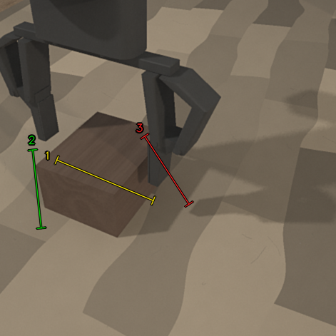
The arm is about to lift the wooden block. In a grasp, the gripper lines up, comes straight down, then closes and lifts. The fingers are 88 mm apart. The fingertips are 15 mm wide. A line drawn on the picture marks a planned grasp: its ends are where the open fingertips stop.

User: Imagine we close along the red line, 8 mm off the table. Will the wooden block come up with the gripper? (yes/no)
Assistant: no
